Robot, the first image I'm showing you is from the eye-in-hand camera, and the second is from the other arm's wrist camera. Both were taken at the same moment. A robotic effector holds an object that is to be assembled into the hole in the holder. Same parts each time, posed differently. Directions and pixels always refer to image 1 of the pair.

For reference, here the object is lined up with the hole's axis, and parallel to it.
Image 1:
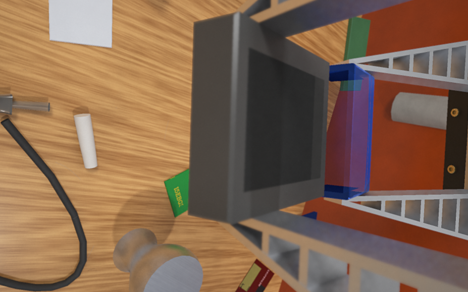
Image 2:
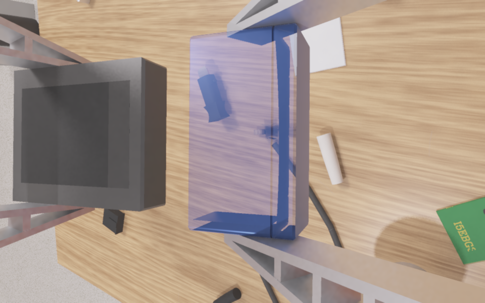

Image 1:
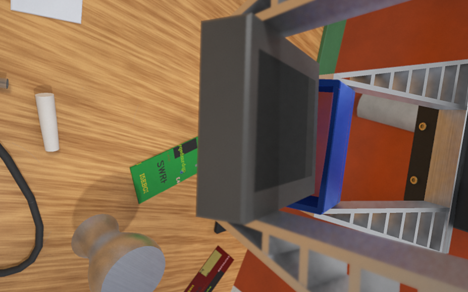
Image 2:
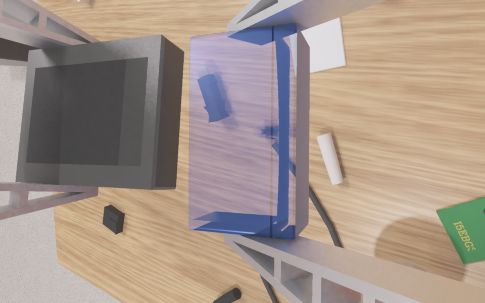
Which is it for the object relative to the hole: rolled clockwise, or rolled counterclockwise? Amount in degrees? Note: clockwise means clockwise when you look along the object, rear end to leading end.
counterclockwise, 5°
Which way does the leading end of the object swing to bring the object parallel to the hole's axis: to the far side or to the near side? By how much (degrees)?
near side, 1°
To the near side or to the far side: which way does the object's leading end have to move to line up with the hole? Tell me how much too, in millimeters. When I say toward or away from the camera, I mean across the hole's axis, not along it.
far side, 0.9 mm
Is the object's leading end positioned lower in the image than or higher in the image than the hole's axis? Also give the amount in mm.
higher, 6.3 mm
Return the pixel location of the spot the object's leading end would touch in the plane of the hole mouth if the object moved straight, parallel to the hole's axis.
(309, 129)

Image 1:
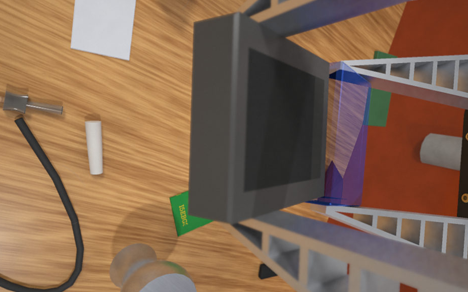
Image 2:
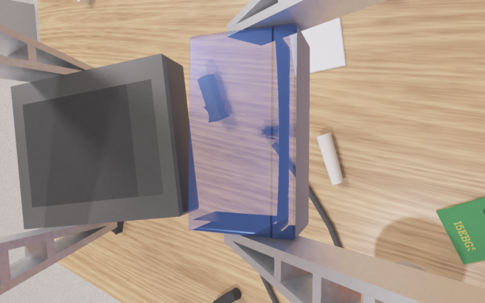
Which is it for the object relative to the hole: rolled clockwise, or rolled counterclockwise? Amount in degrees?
0°
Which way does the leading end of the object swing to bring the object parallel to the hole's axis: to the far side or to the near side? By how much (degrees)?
near side, 8°
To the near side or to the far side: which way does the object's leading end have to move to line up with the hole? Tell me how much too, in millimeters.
far side, 2.3 mm
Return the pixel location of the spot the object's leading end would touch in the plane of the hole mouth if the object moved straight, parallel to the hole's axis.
(317, 132)

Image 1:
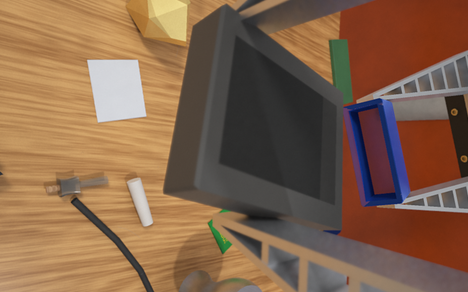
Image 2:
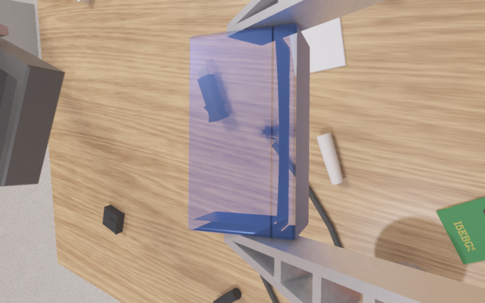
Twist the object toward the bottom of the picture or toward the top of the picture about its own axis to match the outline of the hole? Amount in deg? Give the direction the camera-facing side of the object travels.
up, 2°
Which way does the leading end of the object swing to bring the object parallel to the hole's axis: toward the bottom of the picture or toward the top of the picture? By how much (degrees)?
up, 20°
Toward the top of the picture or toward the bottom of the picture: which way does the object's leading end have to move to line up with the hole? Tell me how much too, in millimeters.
down, 2.6 mm
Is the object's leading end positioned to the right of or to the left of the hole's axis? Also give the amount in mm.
right, 0.2 mm
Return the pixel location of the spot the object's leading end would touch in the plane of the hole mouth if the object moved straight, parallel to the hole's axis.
(371, 148)
